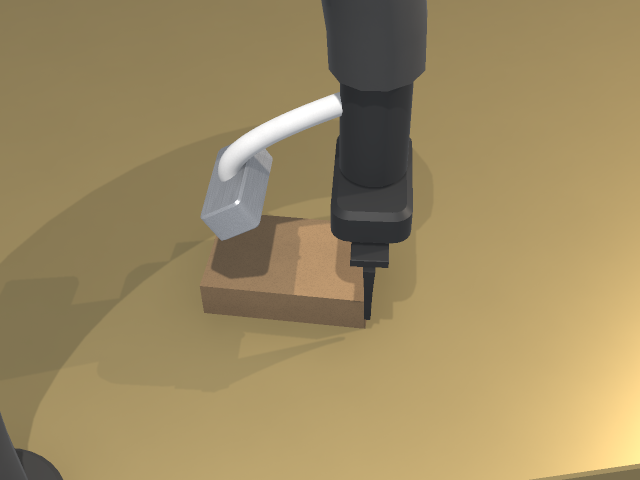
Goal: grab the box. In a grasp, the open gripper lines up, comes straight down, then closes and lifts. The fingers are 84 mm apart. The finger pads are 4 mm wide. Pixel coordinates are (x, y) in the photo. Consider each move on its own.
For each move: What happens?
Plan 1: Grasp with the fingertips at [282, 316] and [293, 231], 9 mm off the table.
It's held firmly, and lifts cleanly.
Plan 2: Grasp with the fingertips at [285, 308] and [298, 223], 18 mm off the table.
It's held firmly, and lifts cleanly.
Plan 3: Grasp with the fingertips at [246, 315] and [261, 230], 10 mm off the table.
It's held firmly, and lifts cleanly.
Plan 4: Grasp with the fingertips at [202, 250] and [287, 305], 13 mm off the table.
A finger hits the box on the way in.
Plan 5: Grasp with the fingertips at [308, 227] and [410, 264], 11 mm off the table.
It slips out as the fingers close.
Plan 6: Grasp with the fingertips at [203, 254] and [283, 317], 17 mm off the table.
It slips out as the fingers close.
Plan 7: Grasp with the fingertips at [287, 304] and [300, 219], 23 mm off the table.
It's held firmly, and lifts cleanly.
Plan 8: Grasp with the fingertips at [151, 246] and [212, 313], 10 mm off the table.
A finger catches its edge, and pushes it aside.
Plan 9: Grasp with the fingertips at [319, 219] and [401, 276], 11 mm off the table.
It slips out as the fingers close.
